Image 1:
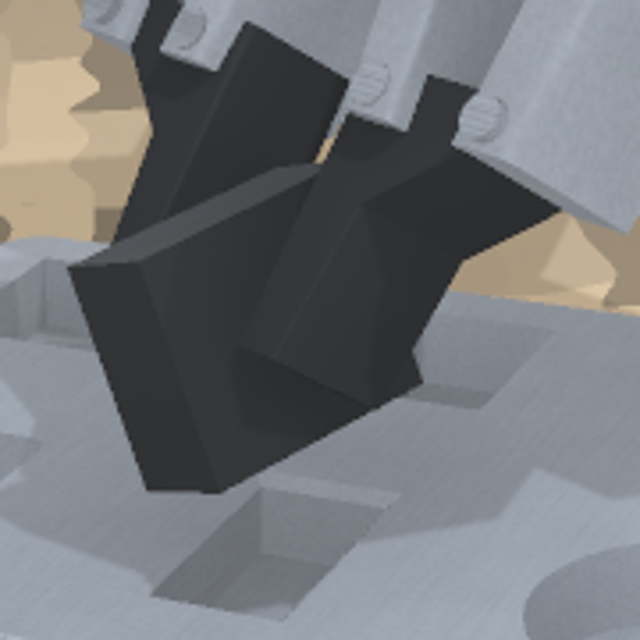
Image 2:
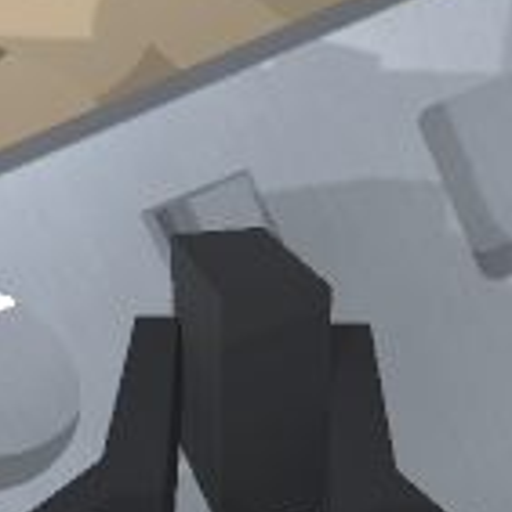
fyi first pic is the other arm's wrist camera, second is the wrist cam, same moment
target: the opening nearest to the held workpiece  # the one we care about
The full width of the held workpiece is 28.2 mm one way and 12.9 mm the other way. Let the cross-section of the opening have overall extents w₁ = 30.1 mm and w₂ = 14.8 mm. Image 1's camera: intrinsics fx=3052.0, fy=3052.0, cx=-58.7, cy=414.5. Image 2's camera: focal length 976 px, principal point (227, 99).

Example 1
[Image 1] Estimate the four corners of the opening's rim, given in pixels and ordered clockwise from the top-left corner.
(142, 587), (260, 475), (386, 496), (275, 613)
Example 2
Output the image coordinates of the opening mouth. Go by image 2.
(239, 283)
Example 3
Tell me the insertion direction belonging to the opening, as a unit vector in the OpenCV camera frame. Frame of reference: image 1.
[0.06, 0.92, 0.39]
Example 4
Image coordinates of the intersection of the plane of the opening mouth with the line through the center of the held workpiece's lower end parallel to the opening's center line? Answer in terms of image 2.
(222, 286)
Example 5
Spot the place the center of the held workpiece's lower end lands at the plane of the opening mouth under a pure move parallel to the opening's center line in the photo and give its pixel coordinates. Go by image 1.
(287, 547)
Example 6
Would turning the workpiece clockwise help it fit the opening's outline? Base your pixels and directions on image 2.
No.
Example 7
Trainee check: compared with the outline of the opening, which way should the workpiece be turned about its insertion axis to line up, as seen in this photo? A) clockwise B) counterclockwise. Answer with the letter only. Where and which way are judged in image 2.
B
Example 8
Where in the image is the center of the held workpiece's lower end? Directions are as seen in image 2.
(217, 329)
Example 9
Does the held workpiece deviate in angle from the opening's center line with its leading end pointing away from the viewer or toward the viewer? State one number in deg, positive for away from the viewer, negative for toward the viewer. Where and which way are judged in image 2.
9.1
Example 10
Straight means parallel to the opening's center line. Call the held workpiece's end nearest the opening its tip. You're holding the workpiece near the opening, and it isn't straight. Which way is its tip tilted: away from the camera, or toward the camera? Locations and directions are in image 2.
away
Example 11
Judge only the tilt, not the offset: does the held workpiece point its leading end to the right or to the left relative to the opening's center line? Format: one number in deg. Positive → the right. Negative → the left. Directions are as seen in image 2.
-17.8
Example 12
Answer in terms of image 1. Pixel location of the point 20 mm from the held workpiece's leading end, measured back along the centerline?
(223, 257)
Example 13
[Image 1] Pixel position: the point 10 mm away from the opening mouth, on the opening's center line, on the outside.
(266, 454)
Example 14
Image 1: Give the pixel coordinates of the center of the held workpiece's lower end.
(285, 437)
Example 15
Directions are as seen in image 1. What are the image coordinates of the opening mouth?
(267, 541)
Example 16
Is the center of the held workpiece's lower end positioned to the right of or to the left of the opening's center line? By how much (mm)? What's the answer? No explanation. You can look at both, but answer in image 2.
left, 2.6 mm
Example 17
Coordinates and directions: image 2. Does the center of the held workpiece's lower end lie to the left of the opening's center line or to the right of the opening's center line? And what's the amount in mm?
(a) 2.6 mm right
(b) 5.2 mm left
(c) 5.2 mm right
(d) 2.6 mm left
d
